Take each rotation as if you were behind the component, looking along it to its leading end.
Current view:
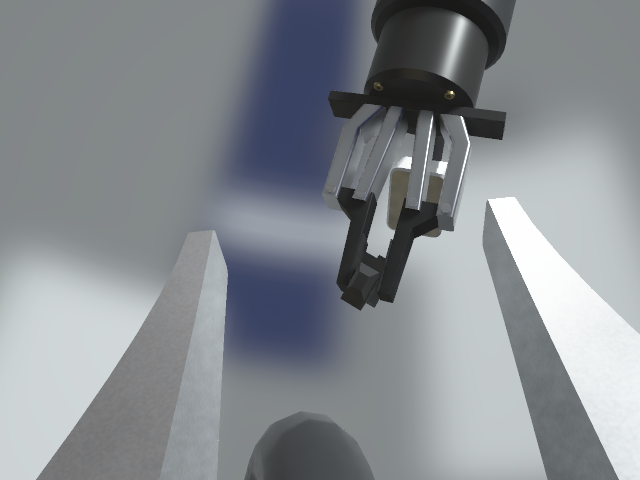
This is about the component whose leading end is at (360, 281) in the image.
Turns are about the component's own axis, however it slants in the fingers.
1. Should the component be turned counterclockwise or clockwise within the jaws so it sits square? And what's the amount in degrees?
Clockwise, 18°
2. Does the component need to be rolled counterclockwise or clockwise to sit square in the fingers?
Clockwise
